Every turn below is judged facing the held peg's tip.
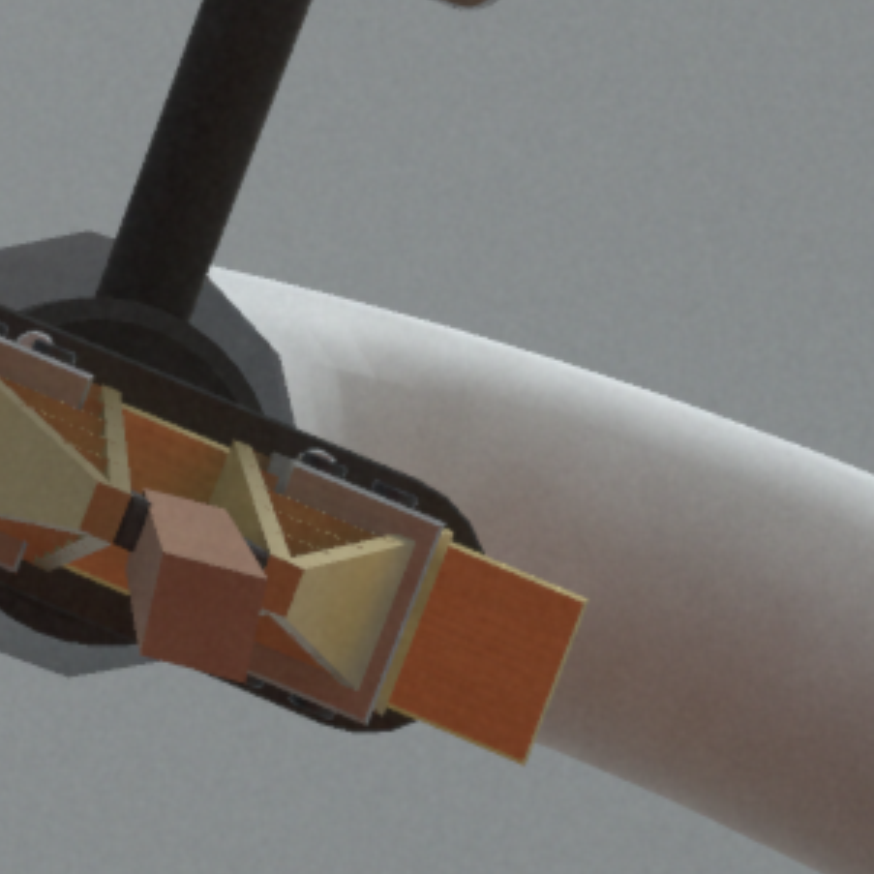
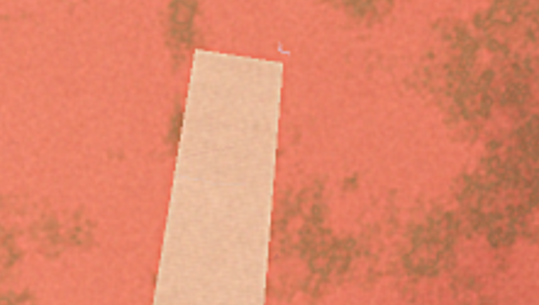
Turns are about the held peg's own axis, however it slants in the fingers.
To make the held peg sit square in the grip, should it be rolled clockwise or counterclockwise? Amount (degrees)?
9.0° clockwise
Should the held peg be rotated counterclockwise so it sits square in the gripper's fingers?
no
